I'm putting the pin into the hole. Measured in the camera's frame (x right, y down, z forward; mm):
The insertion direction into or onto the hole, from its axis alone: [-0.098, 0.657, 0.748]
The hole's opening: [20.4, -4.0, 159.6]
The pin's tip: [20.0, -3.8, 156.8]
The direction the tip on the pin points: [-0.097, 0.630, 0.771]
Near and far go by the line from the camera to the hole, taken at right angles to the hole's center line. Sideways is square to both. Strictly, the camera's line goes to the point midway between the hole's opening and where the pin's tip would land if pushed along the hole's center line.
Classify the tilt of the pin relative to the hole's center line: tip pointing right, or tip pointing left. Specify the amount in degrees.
0°
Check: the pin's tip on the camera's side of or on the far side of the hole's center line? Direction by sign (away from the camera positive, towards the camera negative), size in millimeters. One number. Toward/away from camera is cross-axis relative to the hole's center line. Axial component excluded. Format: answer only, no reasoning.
-2
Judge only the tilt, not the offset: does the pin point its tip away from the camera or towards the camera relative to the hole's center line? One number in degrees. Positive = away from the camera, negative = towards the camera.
+2
